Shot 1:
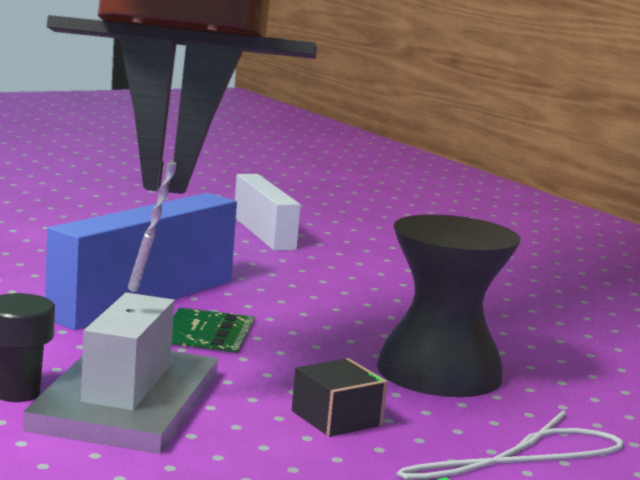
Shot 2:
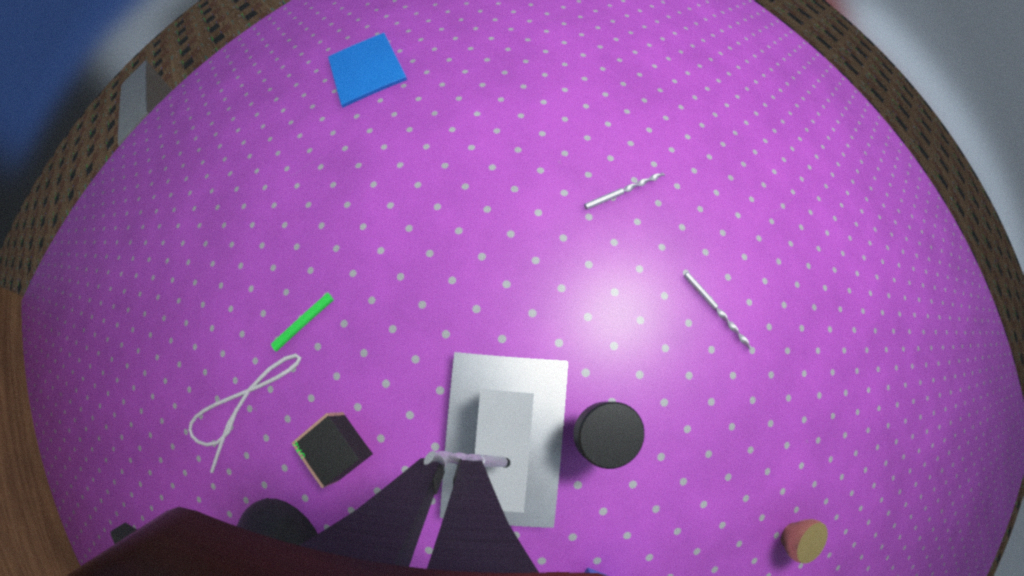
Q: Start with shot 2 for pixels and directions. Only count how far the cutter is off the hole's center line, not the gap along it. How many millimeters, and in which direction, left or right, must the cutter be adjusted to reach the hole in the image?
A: 0.9 mm, right

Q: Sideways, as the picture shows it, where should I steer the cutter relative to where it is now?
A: Further right

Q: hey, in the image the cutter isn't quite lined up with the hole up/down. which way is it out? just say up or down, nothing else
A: up

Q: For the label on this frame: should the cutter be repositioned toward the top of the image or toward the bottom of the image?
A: Bottom

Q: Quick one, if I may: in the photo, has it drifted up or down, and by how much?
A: Up, 2.6 mm

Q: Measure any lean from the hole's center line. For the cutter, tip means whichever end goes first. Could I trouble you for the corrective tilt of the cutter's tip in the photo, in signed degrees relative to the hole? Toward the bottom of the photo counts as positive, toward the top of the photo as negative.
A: -9.9°

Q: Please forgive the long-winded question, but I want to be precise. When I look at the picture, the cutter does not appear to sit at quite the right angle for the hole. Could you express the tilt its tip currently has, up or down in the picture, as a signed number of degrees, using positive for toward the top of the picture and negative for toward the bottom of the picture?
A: -9.9°

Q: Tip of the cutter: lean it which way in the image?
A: Left
